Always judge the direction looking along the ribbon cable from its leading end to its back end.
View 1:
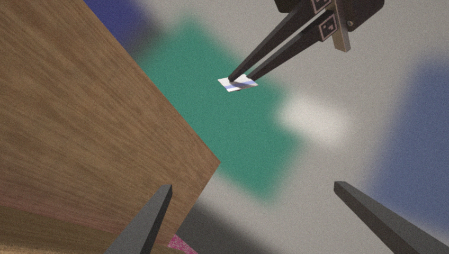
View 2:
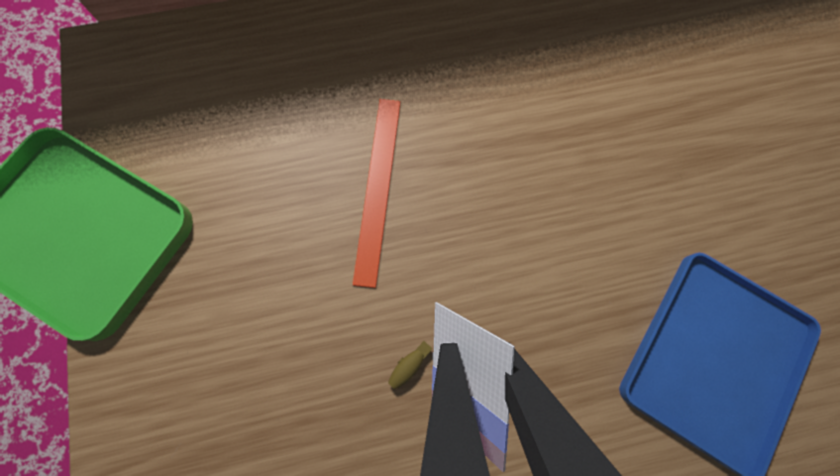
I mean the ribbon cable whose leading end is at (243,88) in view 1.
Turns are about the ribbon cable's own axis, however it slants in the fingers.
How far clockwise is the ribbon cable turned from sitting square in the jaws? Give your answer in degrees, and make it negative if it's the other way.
30
